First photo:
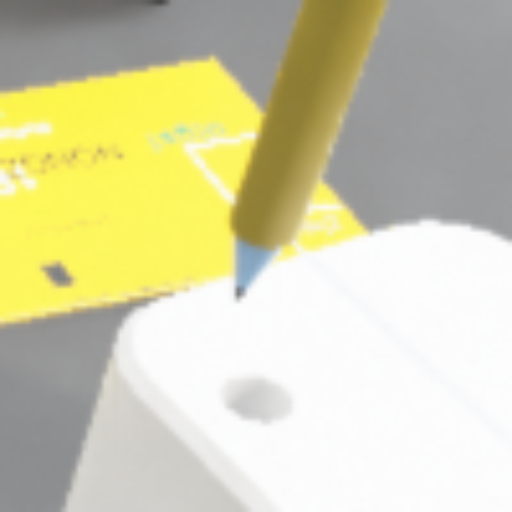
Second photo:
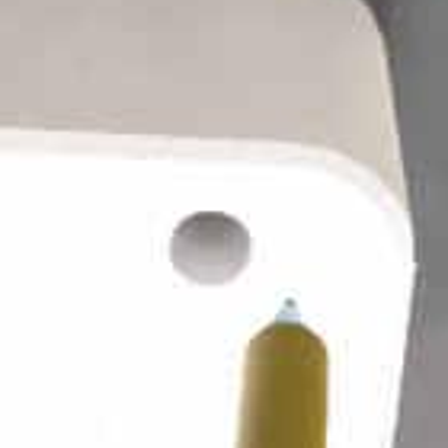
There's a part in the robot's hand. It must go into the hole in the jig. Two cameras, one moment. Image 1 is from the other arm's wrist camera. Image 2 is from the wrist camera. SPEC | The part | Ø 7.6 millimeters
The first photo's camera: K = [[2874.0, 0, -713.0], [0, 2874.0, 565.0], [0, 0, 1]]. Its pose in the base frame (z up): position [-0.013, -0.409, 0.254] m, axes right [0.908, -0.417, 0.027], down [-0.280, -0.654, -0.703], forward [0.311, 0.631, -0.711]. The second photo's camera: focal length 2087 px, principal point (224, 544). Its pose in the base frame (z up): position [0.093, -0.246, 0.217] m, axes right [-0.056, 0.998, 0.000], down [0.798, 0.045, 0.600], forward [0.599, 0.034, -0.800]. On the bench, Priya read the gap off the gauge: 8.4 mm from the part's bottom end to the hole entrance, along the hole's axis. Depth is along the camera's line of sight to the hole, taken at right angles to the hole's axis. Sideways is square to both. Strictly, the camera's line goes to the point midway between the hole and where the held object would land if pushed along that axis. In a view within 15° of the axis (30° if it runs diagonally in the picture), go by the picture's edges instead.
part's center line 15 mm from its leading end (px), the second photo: (284, 384)
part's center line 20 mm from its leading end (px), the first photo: (286, 161)
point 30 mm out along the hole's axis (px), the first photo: (334, 179)
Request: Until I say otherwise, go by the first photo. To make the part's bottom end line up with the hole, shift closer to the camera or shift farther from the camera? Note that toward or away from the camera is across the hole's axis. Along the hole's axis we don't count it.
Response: closer
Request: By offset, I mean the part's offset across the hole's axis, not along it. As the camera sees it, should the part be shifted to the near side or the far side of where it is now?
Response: the near side
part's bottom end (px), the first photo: (236, 299)
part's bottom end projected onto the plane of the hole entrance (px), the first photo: (217, 357)
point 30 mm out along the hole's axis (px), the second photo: (208, 429)
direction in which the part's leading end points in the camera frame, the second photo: [0.06, -0.56, 0.83]
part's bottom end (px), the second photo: (289, 301)
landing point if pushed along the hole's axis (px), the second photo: (287, 255)
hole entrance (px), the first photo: (256, 397)
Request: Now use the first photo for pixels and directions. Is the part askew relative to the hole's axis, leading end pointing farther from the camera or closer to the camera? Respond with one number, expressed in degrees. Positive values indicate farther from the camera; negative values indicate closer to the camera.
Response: 4
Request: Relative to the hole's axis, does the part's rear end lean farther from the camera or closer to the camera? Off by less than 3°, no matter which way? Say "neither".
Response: closer
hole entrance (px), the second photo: (210, 249)
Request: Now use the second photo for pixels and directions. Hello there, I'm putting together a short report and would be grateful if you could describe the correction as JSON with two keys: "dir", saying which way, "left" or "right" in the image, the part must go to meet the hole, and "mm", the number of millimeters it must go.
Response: {"dir": "left", "mm": 7.2}
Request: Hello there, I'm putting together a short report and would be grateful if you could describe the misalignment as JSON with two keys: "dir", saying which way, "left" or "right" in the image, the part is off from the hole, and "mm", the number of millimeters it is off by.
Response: {"dir": "right", "mm": 7.2}
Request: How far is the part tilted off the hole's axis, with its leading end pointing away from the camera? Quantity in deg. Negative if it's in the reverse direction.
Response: 3
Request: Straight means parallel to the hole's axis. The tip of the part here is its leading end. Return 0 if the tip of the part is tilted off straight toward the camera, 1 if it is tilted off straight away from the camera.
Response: 1
